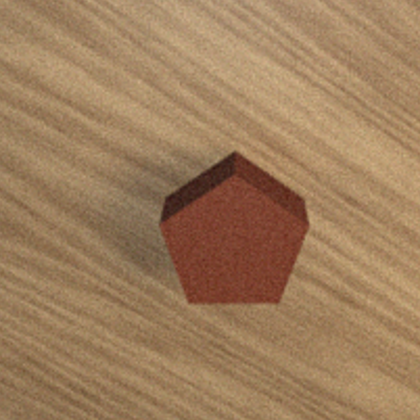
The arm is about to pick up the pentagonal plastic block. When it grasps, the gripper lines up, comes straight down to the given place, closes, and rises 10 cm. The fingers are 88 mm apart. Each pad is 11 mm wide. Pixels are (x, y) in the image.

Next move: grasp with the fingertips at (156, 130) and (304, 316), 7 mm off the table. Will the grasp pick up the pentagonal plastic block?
Yes.
